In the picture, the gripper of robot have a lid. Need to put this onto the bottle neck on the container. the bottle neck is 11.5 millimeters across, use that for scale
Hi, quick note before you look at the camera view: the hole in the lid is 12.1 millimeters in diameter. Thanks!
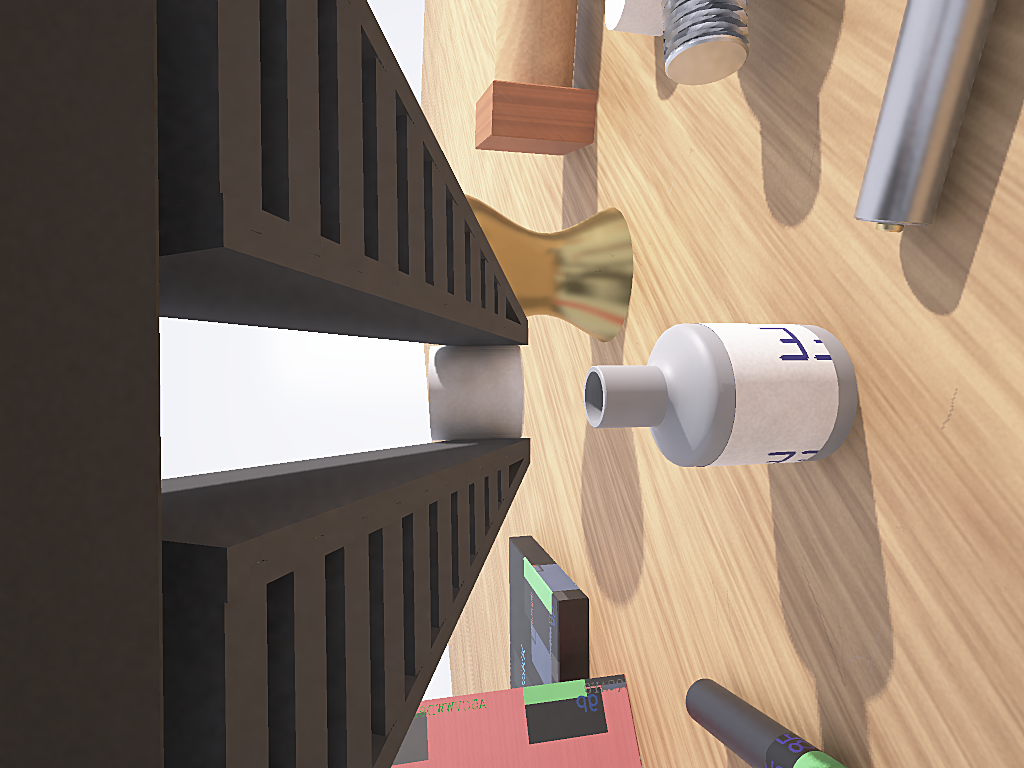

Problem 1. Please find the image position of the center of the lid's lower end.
(520, 391)
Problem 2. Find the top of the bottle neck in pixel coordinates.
(593, 397)
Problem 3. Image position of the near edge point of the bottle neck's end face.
(605, 397)
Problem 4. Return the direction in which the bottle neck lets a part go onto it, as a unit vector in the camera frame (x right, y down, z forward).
[0.98, -0.01, 0.22]
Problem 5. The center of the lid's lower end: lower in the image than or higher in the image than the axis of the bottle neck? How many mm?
higher, 1.3 mm
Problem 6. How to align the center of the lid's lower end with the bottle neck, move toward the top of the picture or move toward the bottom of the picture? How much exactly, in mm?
down, 1.3 mm
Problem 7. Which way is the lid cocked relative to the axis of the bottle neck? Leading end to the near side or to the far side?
near side
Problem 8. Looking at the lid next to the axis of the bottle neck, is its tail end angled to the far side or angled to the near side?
far side
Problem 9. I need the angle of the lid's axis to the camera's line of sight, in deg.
85 degrees
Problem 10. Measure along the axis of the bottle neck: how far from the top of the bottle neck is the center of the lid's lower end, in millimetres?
13.9 mm
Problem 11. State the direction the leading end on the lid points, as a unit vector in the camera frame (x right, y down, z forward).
[1.00, -0.02, 0.07]
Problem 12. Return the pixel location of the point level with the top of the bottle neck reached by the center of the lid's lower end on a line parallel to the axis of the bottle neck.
(593, 390)
